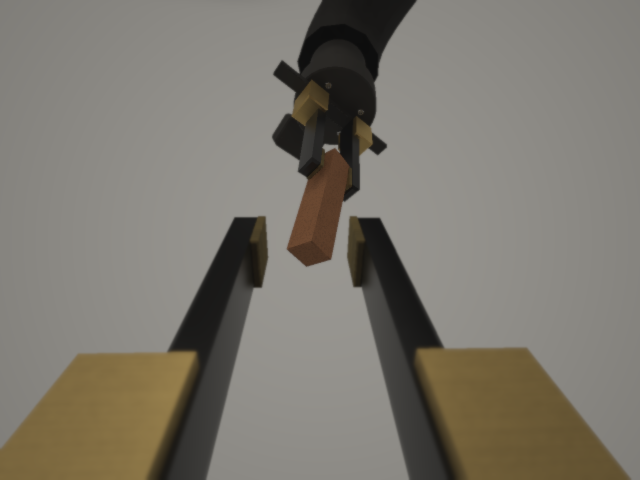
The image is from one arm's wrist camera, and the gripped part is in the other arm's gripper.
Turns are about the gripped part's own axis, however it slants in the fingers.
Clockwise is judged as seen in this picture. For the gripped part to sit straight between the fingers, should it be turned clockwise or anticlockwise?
anticlockwise
